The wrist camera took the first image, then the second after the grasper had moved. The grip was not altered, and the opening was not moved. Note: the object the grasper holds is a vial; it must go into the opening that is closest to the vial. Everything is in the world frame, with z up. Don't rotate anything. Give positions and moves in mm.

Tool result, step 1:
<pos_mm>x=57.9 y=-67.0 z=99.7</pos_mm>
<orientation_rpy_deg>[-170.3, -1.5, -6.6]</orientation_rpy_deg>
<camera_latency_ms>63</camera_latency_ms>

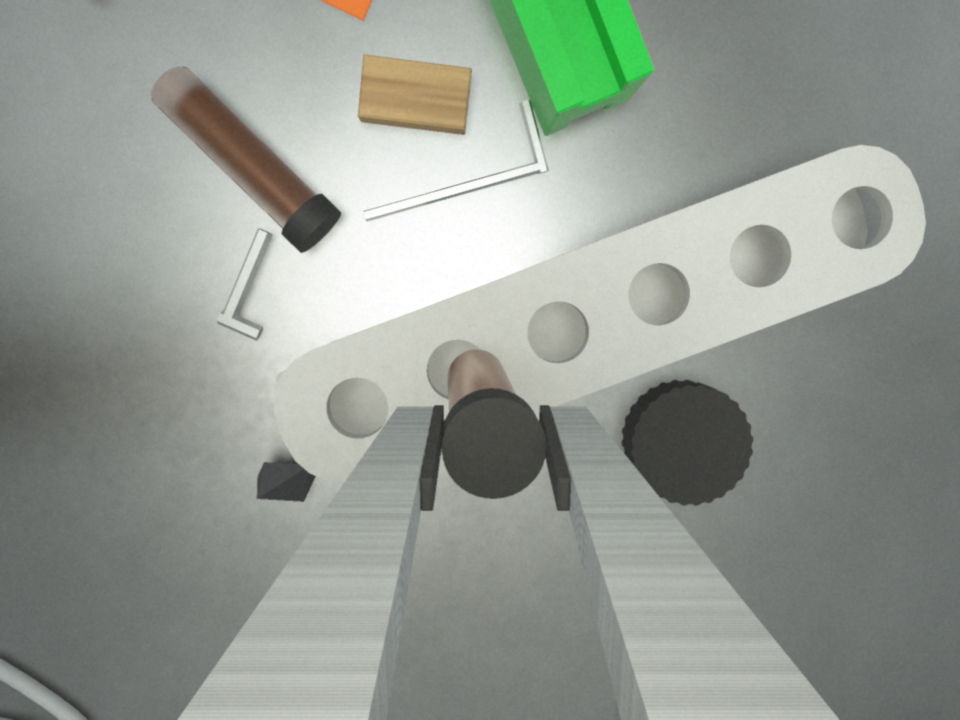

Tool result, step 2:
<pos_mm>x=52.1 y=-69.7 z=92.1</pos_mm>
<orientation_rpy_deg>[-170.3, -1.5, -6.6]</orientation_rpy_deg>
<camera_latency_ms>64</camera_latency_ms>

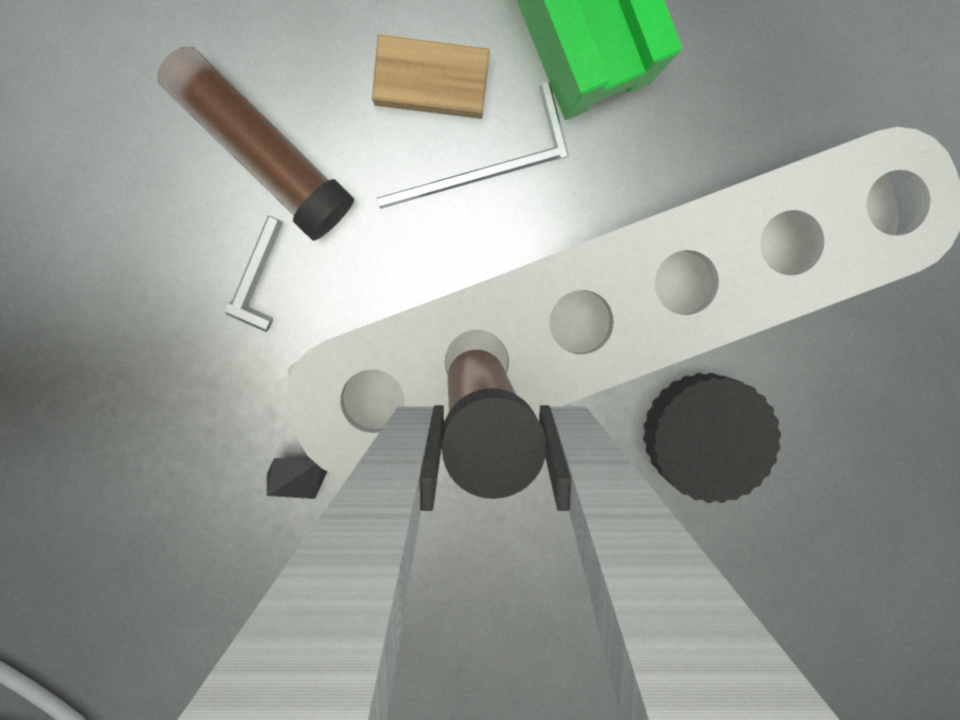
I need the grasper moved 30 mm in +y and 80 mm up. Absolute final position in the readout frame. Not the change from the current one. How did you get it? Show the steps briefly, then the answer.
Now at x=52.1 y=-69.7 z=92.1
Move by x=0.0 y=30.0 z=80.0
x: 52.1 + 0.0 = 52.1
y: -69.7 + 30.0 = -39.7
z: 92.1 + 80.0 = 172.1
Answer: x=52.1 y=-39.7 z=172.1

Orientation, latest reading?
[-170.3, -1.5, -6.6]

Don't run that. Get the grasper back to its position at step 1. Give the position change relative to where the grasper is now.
x=5.8 y=2.7 z=7.6
